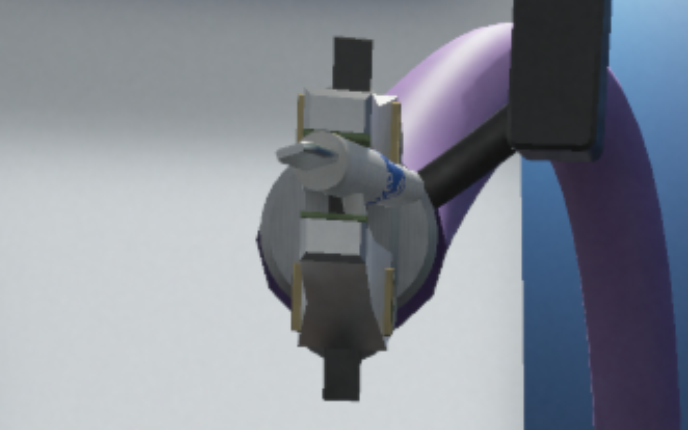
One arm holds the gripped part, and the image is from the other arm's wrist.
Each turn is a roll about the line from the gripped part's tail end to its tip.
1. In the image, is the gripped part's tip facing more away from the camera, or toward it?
toward

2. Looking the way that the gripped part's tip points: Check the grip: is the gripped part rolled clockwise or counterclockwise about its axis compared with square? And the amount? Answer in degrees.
clockwise, 16°
